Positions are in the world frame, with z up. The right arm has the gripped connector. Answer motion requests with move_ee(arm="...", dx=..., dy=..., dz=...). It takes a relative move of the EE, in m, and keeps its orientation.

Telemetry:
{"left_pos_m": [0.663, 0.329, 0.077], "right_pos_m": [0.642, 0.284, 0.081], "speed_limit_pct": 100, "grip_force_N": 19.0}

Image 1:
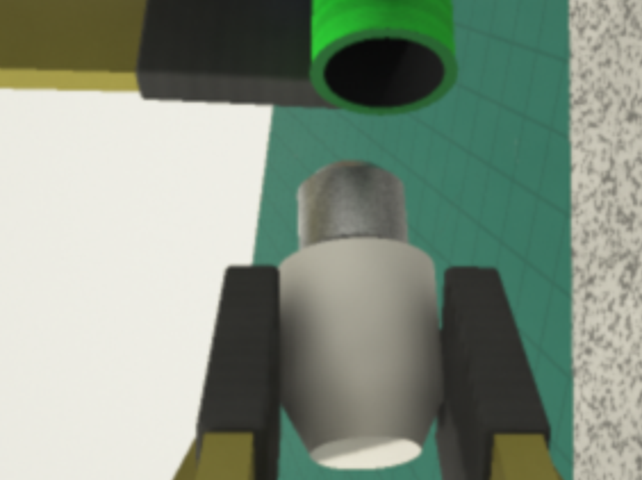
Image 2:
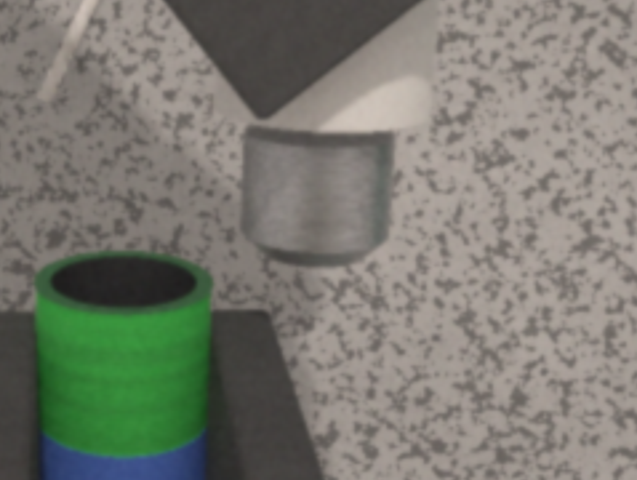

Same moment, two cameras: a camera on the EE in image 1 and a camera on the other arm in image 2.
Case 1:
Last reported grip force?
19.0 N

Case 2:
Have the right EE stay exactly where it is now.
move_ee(arm="right", dx=0.000, dy=0.000, dz=0.000)
